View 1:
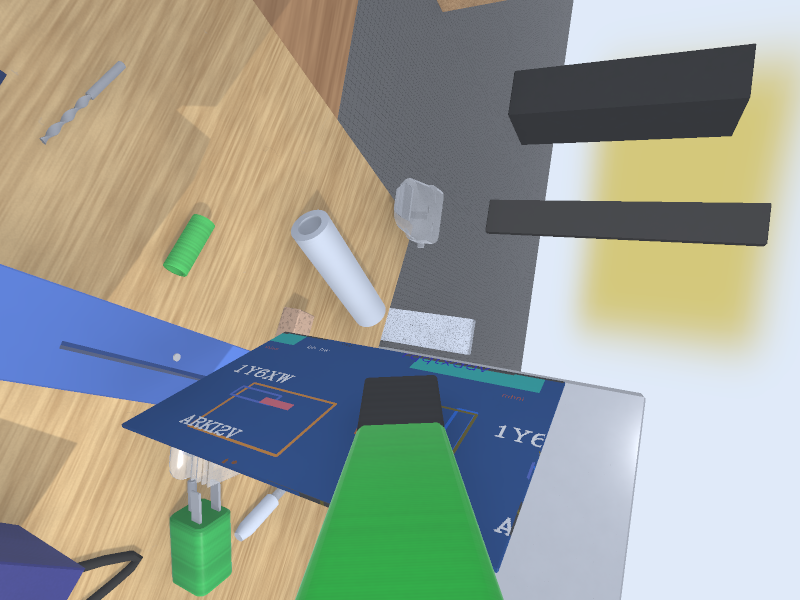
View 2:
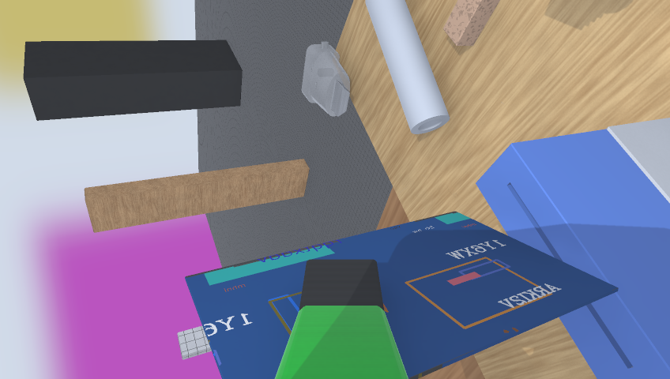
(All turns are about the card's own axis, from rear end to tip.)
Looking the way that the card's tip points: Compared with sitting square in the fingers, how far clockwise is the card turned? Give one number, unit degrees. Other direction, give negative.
-0.9
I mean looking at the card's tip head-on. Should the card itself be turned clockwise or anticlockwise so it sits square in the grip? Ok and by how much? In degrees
0.9° anticlockwise
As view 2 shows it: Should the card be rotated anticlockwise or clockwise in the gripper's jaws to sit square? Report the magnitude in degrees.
0.9° clockwise
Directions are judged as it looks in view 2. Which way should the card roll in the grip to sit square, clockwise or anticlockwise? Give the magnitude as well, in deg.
0.9° clockwise
